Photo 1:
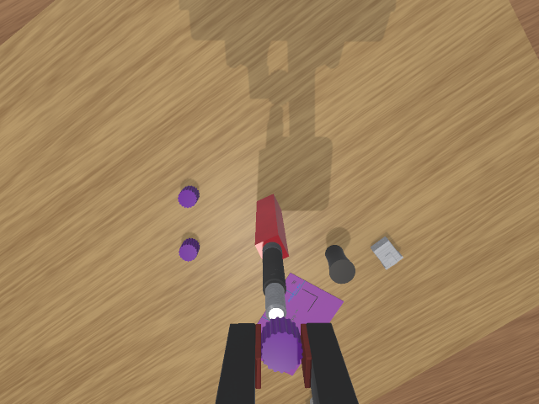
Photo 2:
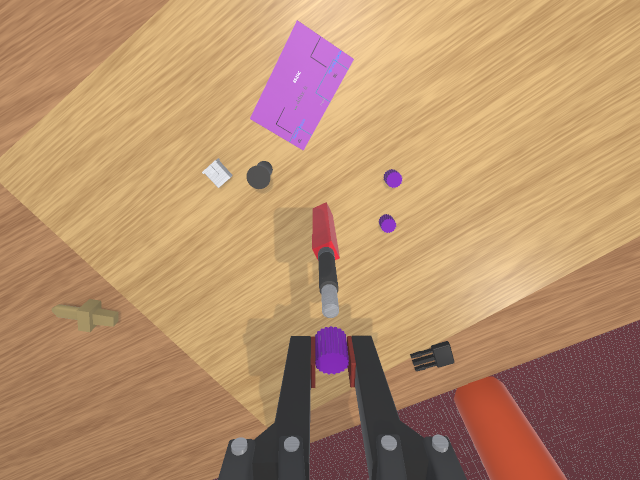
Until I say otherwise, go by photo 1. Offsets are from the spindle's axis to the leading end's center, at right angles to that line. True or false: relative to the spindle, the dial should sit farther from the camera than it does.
True

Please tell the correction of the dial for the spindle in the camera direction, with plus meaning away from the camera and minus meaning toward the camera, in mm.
+1.5 mm

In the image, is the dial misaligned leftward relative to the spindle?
No

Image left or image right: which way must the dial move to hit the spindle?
Image left

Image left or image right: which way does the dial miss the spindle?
Image right

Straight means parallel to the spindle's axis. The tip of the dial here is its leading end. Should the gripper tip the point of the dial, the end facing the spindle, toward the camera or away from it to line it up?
Toward the camera

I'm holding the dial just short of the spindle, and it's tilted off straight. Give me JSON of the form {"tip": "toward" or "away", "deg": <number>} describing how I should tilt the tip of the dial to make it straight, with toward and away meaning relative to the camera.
{"tip": "toward", "deg": 10}
